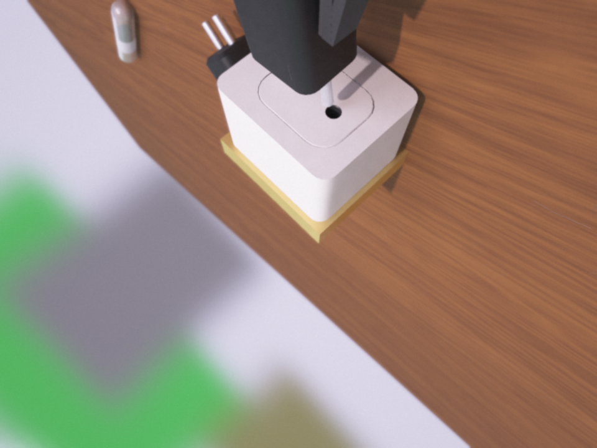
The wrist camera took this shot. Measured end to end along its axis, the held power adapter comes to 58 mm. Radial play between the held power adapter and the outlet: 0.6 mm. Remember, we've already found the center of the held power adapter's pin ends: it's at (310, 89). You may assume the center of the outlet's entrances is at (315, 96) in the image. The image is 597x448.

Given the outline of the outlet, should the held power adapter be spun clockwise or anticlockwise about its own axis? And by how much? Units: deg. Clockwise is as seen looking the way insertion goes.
1° anticlockwise

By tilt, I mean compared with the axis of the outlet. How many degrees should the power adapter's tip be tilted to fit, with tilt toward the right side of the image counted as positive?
-8°

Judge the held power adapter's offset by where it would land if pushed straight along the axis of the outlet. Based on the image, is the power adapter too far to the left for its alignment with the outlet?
Yes

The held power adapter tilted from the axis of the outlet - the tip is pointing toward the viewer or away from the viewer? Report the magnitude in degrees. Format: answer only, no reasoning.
1° toward

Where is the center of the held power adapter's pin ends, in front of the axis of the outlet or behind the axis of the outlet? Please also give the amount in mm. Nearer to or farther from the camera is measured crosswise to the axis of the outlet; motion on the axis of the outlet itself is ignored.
1 mm behind

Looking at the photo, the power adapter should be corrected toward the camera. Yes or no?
Yes

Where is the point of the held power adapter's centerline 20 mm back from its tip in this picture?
(302, 49)

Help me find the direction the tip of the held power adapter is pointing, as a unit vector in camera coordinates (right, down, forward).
[0.14, 0.39, 0.91]

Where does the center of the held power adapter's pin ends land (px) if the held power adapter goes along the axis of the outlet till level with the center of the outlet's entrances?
(310, 94)

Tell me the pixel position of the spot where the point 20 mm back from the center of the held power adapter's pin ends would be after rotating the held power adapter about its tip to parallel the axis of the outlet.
(311, 50)
